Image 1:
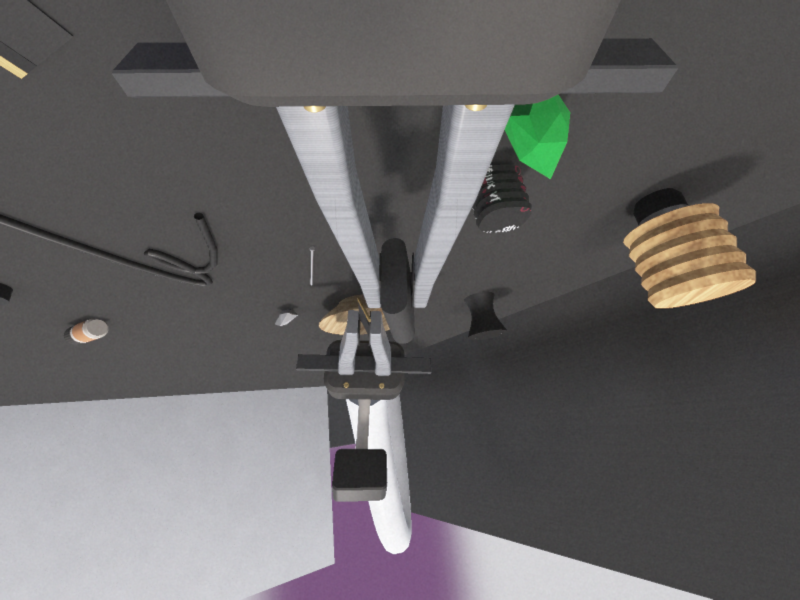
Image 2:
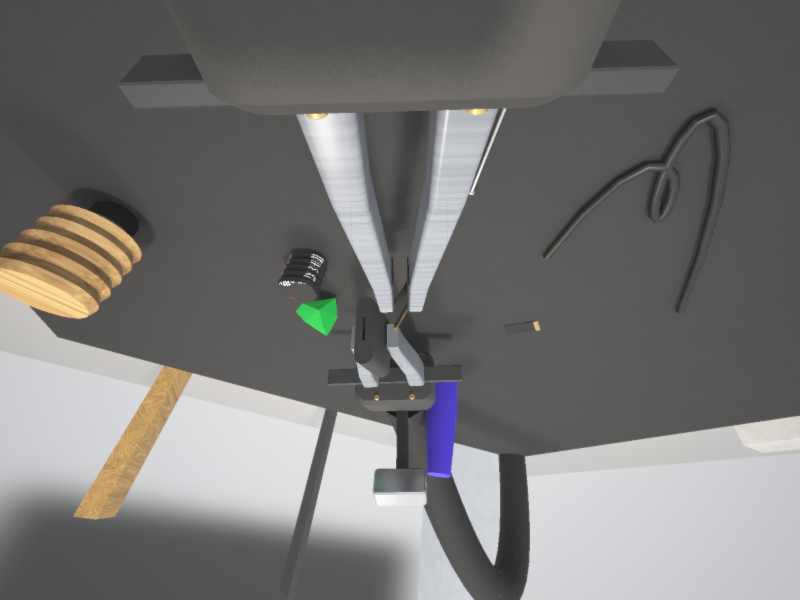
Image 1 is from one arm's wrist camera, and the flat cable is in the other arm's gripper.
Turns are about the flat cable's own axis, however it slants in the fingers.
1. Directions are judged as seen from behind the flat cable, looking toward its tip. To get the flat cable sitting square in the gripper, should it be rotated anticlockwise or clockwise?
Anticlockwise

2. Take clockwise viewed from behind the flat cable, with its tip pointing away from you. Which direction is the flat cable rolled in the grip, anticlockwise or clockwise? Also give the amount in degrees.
28° clockwise

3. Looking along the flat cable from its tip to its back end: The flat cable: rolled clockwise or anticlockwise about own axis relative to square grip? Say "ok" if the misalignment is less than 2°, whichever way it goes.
Anticlockwise

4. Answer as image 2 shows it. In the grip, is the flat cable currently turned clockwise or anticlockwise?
Clockwise
